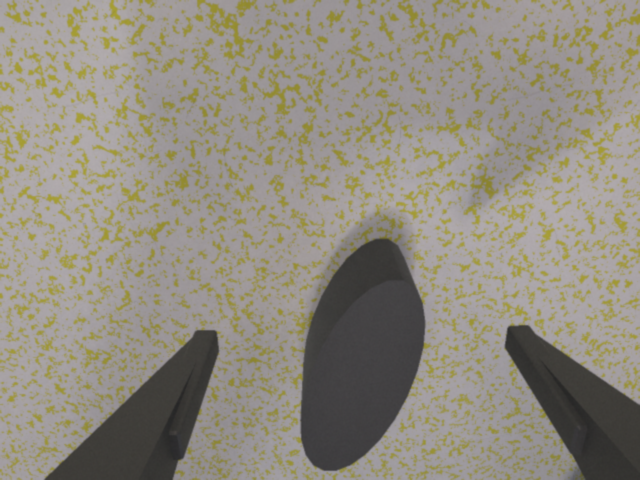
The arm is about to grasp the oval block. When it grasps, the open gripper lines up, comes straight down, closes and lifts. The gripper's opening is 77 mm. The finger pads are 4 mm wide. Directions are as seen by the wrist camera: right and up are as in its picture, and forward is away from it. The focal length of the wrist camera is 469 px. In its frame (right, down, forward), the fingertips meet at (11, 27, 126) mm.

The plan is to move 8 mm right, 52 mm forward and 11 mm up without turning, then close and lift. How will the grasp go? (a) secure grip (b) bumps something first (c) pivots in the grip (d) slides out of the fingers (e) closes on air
a
